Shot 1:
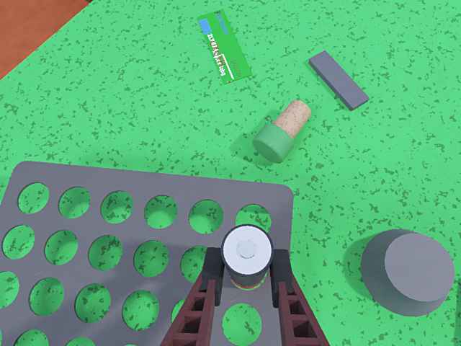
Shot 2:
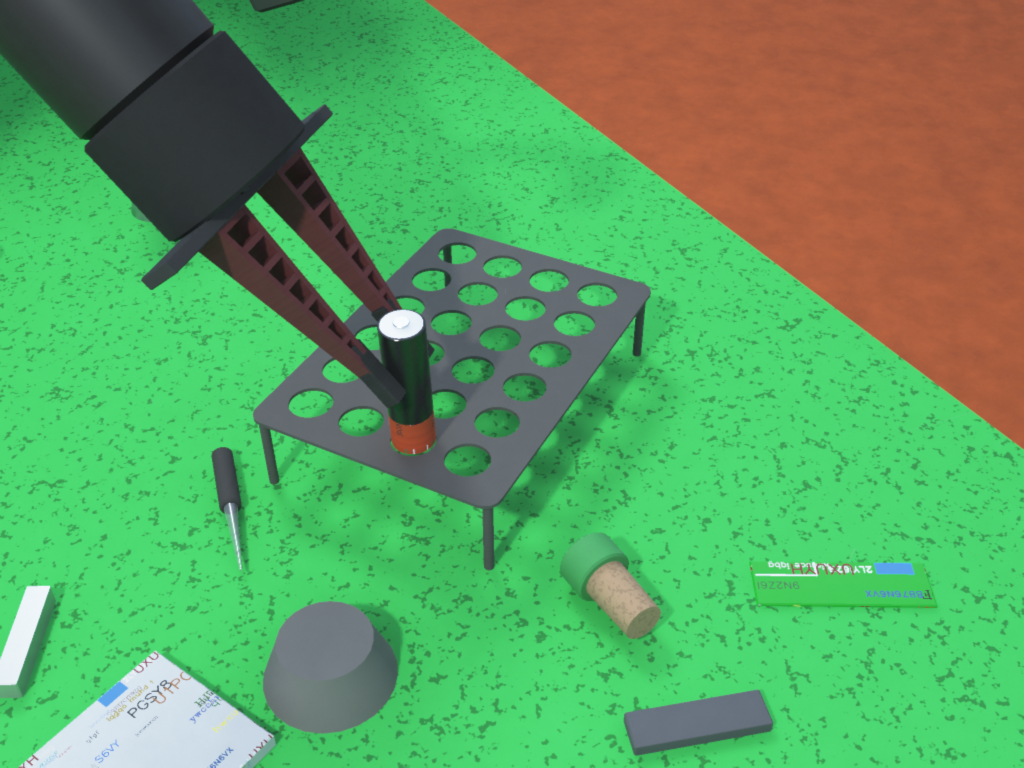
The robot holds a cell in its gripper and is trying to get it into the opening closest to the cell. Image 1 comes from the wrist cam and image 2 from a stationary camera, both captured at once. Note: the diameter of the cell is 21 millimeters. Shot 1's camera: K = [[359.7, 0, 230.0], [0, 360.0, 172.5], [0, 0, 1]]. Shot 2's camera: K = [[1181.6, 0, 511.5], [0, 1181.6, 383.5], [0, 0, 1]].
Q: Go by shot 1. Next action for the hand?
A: Tilt the cell's rear end 3° left, pivoting on its tip. Then guide it straight in.
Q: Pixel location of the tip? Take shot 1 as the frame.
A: [246, 270]
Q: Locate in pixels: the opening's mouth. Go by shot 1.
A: [247, 270]
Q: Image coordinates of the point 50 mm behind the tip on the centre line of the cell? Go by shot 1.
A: [247, 257]
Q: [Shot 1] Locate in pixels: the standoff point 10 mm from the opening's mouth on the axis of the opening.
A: [246, 268]
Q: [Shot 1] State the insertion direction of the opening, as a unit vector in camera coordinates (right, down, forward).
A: [0.09, 0.37, 0.93]
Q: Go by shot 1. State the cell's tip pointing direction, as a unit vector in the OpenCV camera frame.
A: [0.04, 0.37, 0.93]
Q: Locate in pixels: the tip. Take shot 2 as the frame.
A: [413, 438]
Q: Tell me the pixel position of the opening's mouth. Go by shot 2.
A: [413, 439]
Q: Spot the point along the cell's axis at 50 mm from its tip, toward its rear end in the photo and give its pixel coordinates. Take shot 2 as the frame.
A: [405, 358]
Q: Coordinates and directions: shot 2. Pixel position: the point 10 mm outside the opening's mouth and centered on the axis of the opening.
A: [412, 424]
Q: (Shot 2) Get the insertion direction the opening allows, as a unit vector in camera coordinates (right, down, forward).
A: [0.00, 0.76, 0.65]
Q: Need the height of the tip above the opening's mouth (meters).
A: 0.001 m
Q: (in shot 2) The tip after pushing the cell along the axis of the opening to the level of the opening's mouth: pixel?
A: [413, 439]
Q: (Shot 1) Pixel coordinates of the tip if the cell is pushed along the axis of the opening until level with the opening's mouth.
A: [247, 270]
